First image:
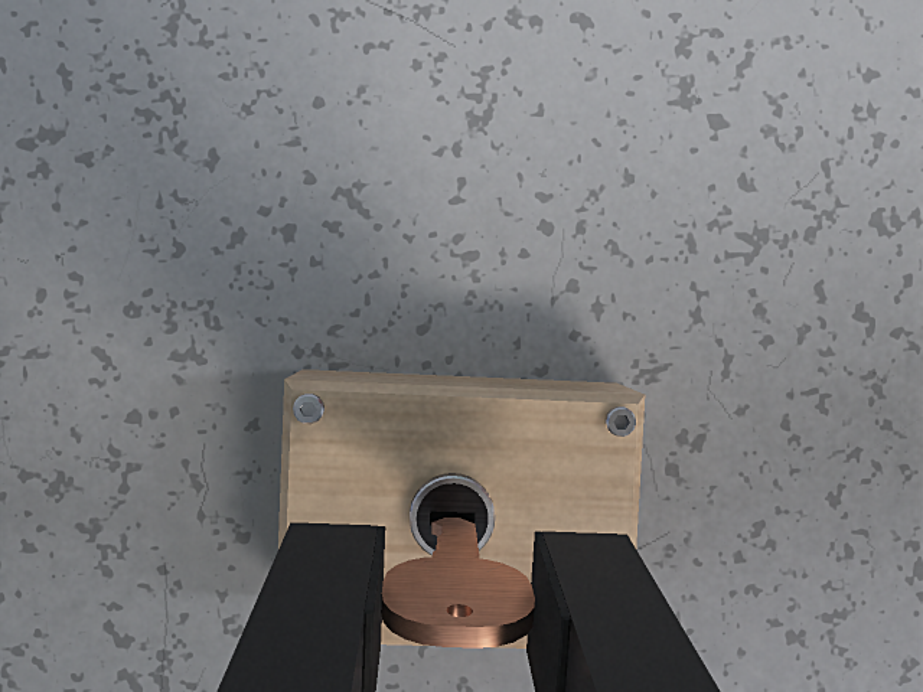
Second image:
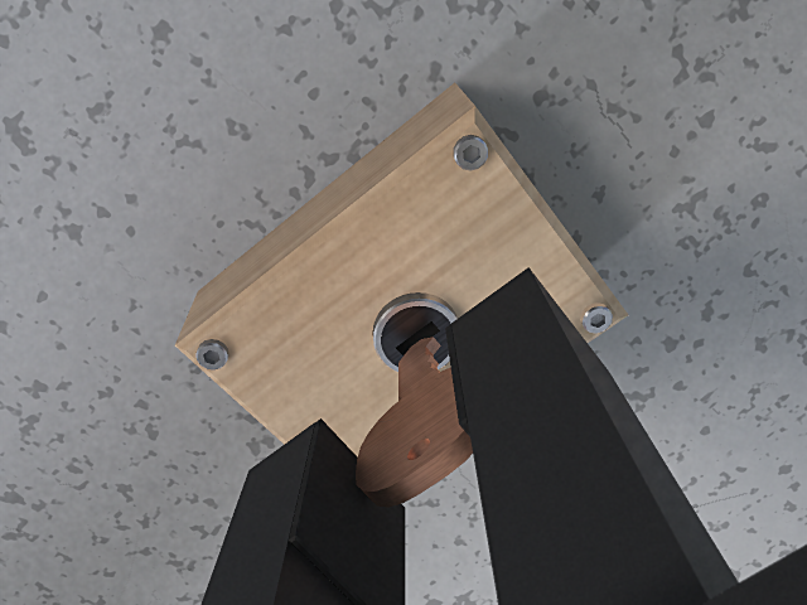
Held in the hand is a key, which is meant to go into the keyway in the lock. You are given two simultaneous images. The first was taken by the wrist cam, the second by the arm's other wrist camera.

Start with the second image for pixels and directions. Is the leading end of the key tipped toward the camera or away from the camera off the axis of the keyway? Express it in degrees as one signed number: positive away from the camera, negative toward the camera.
+6

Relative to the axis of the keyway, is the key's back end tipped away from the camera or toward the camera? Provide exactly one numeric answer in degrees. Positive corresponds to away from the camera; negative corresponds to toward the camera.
-6

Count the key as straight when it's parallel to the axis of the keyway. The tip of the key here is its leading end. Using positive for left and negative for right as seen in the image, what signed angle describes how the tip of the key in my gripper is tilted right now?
-3°

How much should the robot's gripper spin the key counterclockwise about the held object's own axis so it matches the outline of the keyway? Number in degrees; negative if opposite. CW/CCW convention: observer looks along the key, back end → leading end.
0

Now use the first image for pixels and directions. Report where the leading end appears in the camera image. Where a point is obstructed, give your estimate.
(452, 523)

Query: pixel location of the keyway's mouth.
(452, 518)

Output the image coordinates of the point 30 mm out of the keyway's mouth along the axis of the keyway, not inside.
(458, 565)

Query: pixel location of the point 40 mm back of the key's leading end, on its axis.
(459, 624)

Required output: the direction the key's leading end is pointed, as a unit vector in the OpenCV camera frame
[-0.04, -0.17, 0.98]

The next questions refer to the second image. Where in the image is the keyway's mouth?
(417, 339)

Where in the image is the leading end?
(419, 347)

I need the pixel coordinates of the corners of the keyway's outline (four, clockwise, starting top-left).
(395, 347), (431, 320), (440, 330), (404, 357)

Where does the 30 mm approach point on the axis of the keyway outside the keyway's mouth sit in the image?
(435, 429)

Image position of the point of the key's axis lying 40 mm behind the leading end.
(425, 461)

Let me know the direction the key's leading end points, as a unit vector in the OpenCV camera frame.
[0.00, -0.34, 0.94]

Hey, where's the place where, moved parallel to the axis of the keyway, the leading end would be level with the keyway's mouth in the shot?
(418, 339)

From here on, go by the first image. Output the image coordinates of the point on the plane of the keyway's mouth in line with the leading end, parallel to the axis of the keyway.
(451, 518)

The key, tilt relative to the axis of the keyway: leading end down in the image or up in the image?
up
